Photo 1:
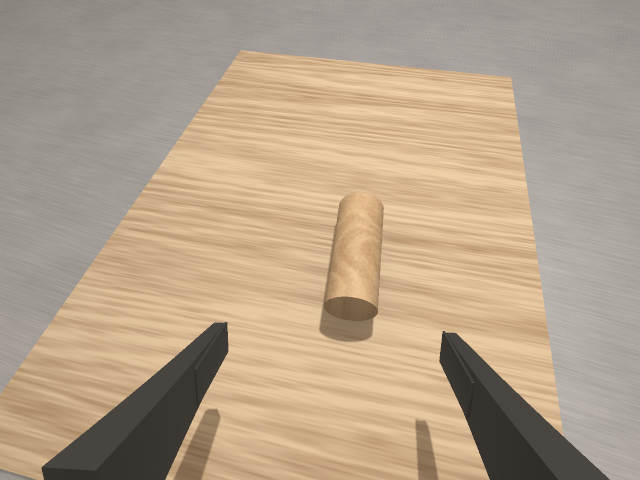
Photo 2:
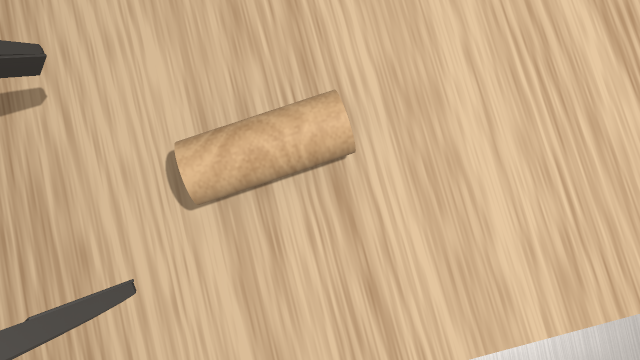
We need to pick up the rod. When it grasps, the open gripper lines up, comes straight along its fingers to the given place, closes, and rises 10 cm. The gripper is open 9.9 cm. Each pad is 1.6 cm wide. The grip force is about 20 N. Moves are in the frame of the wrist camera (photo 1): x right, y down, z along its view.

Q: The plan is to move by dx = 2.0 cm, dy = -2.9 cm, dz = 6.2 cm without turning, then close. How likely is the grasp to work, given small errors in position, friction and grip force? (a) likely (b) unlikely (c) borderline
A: a
